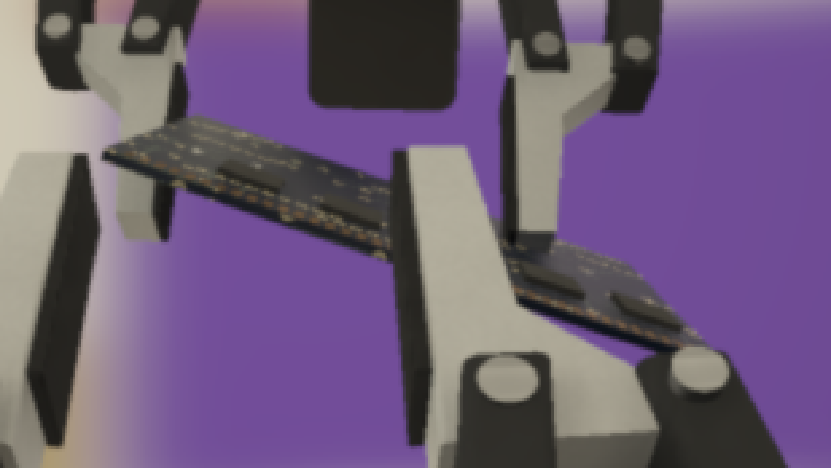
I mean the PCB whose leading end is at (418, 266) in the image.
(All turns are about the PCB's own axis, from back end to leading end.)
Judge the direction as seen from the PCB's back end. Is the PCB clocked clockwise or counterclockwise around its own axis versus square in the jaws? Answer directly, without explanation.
counterclockwise
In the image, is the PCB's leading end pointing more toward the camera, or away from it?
toward
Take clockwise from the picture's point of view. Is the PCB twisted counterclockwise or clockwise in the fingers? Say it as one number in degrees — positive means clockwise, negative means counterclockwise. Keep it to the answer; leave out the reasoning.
17
